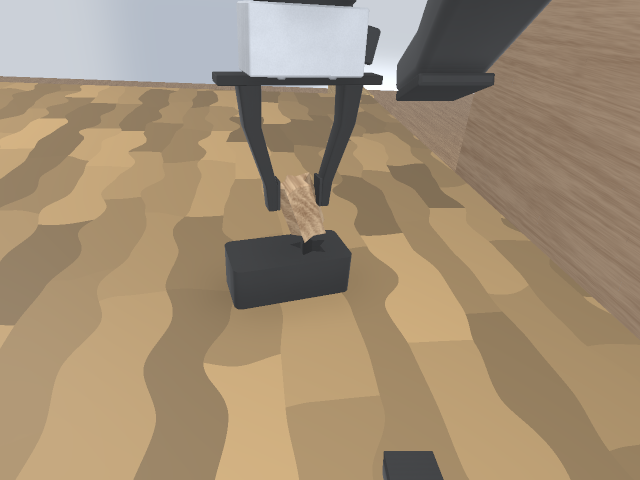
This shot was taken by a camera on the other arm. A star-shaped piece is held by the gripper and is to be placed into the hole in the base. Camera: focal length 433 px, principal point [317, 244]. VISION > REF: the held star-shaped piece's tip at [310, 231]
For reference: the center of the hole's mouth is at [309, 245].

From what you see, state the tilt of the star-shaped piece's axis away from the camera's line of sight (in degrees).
54 degrees
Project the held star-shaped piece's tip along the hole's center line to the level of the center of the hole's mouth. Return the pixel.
[309, 245]
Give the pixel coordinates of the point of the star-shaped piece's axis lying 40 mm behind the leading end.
[295, 189]
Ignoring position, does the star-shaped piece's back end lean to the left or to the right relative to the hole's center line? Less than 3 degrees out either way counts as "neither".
left
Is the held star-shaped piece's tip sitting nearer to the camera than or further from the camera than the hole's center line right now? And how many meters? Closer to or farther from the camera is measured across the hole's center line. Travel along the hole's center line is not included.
nearer, 0.0002 m
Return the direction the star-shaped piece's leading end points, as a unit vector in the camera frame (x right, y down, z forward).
[0.26, 0.74, 0.61]
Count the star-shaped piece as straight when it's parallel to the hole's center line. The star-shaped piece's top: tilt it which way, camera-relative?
Away from the camera.
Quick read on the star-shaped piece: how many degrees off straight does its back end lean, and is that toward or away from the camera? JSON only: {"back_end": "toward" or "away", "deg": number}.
{"back_end": "toward", "deg": 9}
